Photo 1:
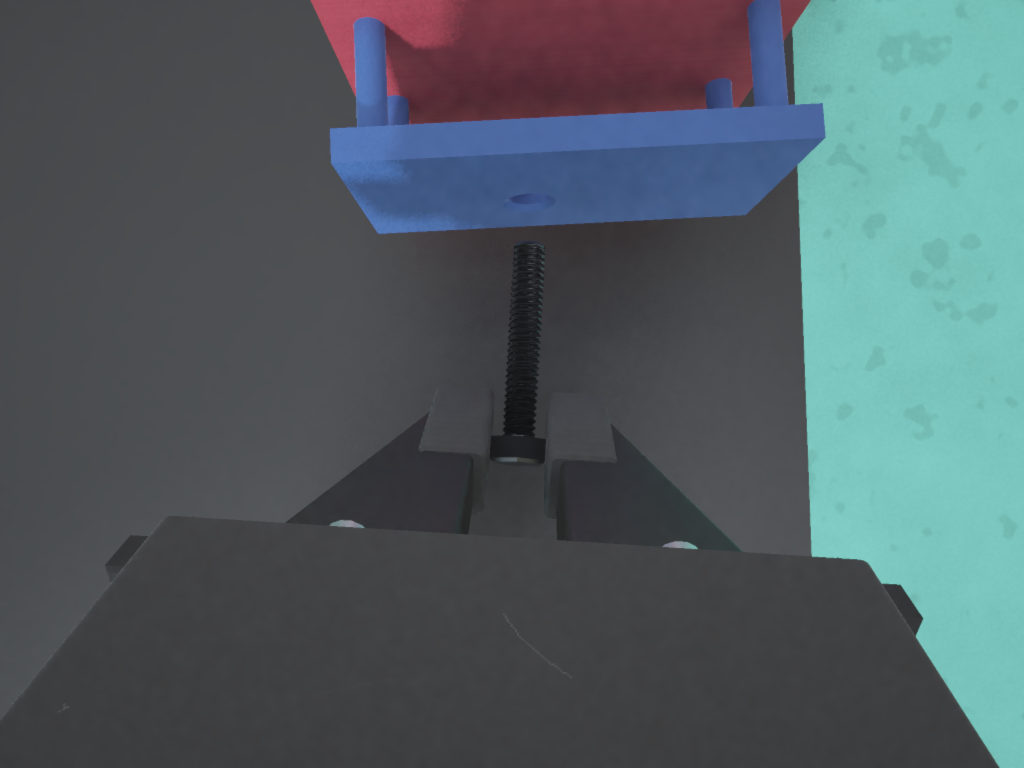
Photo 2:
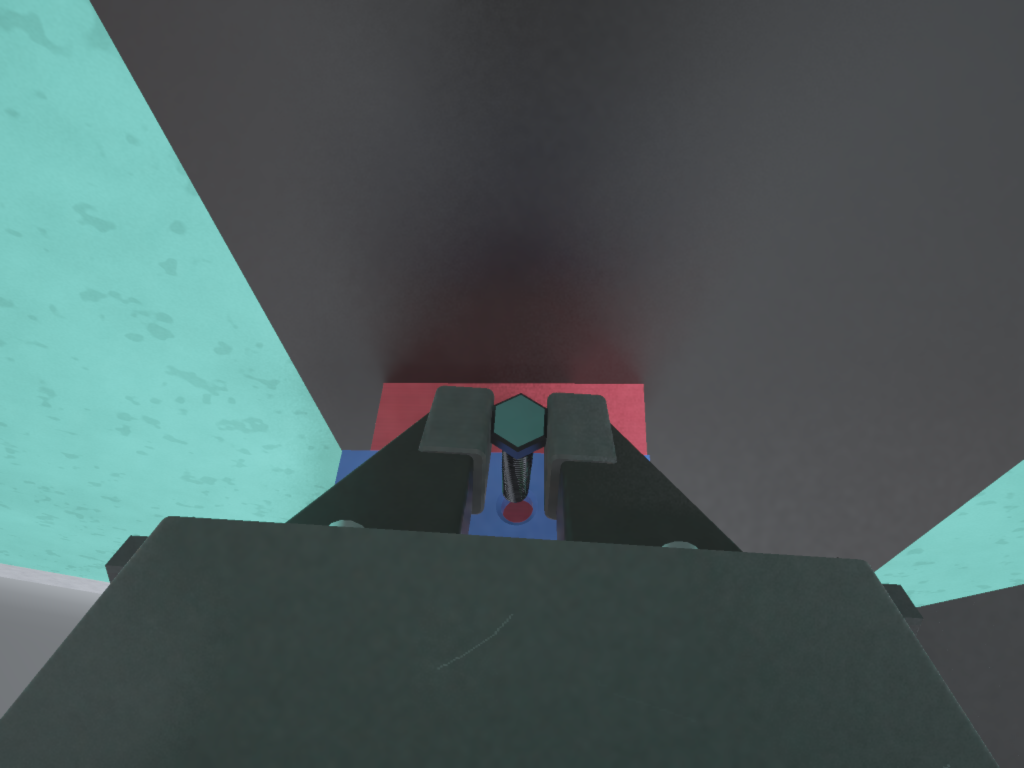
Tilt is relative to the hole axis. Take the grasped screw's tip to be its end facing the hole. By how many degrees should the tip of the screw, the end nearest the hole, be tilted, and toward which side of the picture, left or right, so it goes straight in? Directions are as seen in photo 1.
6° to the left
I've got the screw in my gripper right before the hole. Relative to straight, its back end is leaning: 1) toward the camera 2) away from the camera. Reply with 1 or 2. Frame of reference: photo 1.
1
